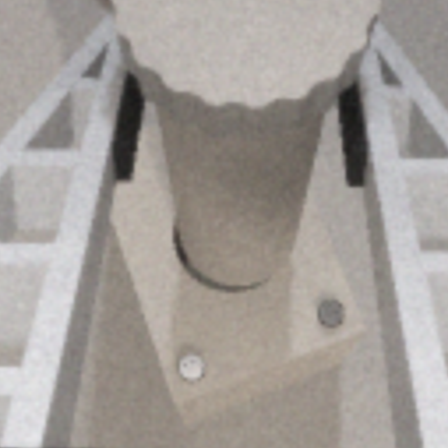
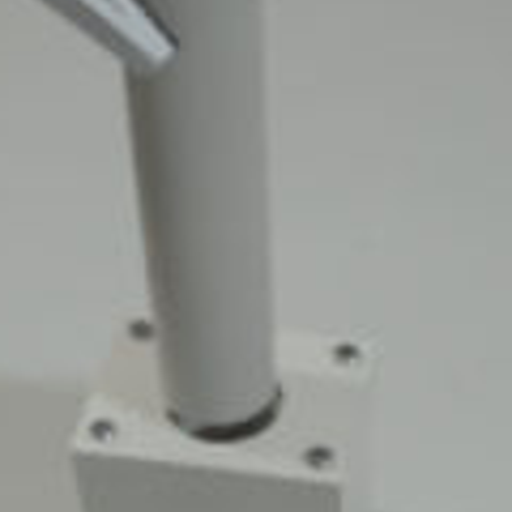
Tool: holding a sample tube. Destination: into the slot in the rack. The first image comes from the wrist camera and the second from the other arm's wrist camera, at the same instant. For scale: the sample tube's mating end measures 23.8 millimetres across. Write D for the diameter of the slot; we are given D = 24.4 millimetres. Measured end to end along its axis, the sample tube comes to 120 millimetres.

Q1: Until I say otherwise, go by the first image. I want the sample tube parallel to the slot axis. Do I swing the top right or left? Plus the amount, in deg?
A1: 0°

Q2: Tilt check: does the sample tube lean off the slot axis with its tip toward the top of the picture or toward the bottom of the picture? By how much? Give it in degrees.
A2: 0°
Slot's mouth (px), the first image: x=231, y=232
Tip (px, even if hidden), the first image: x=238, y=228
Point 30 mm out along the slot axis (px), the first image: x=231, y=196
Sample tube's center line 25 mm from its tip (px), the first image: x=239, y=197
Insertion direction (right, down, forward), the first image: [-0.02, 0.38, 0.92]
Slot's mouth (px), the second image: x=224, y=400
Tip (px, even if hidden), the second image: x=218, y=385
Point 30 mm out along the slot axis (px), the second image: x=216, y=293
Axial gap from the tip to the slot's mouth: 5.4 mm
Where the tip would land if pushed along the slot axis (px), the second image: x=219, y=403
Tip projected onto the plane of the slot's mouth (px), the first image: x=238, y=234
